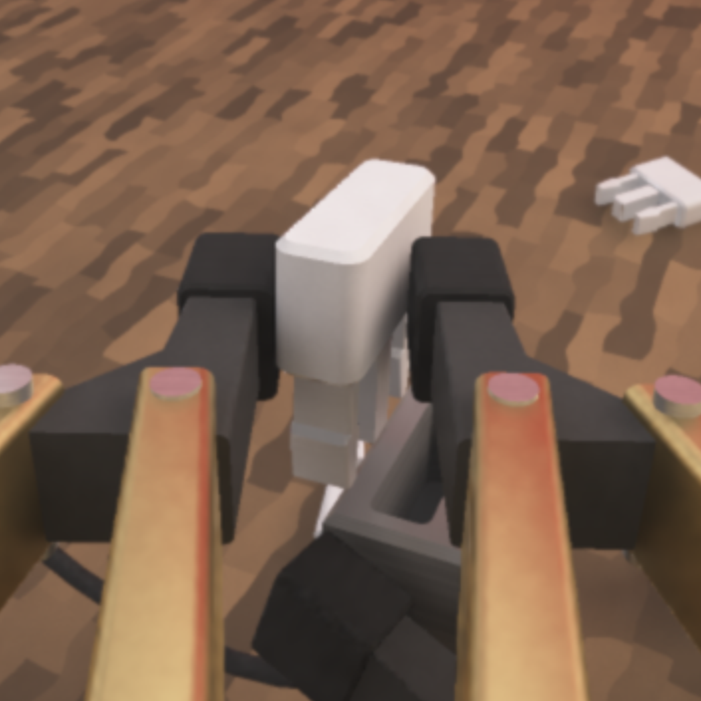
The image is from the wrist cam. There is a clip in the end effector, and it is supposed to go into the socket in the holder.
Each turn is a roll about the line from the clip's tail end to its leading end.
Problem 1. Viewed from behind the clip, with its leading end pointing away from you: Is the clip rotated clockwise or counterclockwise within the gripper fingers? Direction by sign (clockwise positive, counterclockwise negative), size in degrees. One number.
20

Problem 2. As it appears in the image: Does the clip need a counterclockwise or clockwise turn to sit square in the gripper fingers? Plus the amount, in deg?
counterclockwise, 20°

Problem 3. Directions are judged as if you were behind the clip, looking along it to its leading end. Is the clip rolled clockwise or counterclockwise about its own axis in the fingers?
clockwise
